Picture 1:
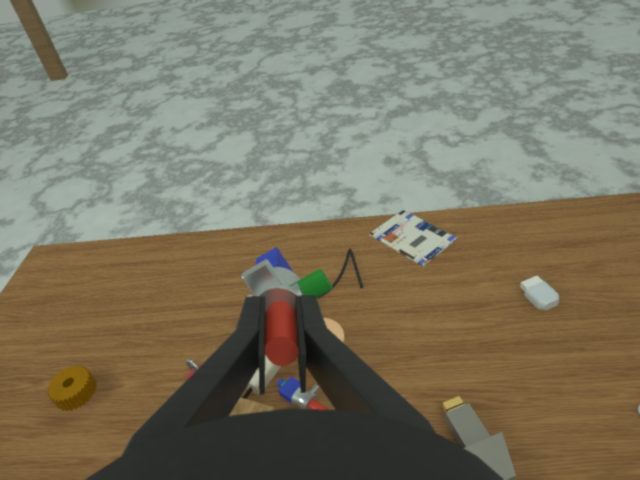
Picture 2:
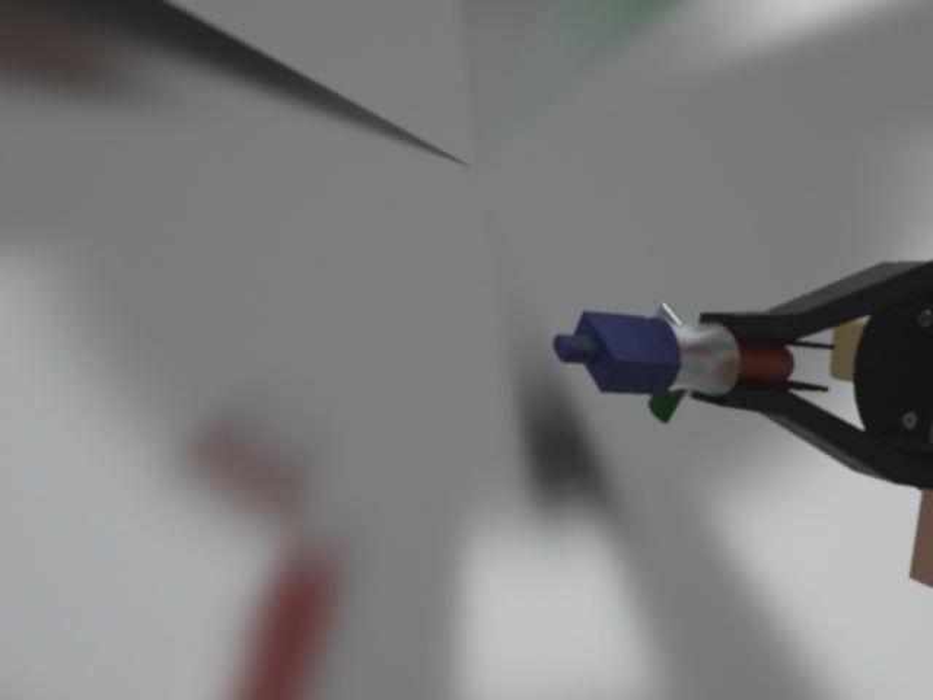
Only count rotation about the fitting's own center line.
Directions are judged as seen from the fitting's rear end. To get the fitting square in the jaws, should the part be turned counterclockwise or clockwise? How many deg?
Clockwise, 31.3°
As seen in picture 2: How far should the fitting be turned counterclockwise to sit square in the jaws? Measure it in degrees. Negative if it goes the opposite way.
31.3
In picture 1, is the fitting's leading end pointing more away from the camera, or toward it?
Away
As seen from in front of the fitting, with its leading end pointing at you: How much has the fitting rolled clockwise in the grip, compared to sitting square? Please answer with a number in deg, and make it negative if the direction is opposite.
31.3
